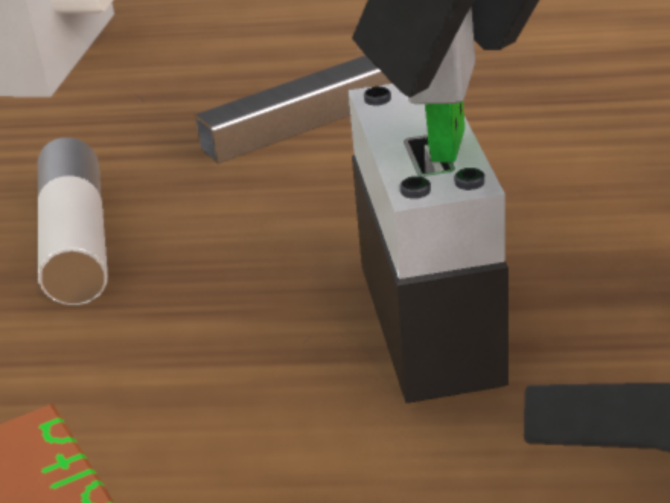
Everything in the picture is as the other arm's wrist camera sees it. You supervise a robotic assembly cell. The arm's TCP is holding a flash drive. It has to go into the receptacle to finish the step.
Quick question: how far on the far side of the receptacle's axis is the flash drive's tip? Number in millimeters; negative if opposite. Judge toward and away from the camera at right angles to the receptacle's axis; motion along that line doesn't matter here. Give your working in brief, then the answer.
Bottom at (448, 145), receptacle at (428, 154)
Gap along the axis ≈ 0.4 mm
Pushed straight in, it lands at (448, 147)
Its miss has a component of 6.5 px farther from the camera
Scale that way ≈ 2.8 px/mm
Offset = 6.5 / 2.8 = 2.3 mm
So: 2.3
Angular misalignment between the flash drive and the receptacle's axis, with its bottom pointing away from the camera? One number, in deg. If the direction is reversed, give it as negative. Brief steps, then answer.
If it were straight, the flash drive would be seen about 61° from end-on
It's seen about 61° from end-on
Its back end leans 61 - 61 = 0°
So: 0
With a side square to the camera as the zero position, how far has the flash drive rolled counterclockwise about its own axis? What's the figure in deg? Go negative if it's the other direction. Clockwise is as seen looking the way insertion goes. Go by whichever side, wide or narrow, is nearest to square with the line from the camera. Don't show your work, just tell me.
-12
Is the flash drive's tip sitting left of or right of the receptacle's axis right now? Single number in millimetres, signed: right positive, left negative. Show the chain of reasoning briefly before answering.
Bottom at (448, 145), receptacle at (428, 154)
Gap along the axis ≈ 0.4 mm
Pushed straight in, it lands at (448, 147)
Its miss has a component of 19.8 px right
Scale that way ≈ 5.67 px/mm
Offset = 19.8 / 5.67 = 3.5 mm
So: 3.5
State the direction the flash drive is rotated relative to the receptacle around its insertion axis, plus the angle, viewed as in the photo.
clockwise, 22°
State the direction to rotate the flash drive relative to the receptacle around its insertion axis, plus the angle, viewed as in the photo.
counterclockwise, 22°
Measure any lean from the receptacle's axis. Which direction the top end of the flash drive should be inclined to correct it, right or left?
It should be inclined to the right.
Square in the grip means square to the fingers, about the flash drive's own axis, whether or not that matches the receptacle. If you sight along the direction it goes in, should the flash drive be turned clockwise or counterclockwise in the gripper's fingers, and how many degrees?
Clockwise, 32 degrees
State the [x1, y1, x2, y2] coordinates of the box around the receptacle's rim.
[407, 136, 451, 174]
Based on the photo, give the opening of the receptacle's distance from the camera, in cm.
22.5 cm
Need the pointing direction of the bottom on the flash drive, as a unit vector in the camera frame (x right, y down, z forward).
[0.13, 0.74, 0.66]
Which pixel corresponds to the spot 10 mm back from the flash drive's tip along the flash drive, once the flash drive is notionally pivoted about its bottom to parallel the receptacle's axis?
(446, 93)
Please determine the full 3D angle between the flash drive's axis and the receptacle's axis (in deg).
3
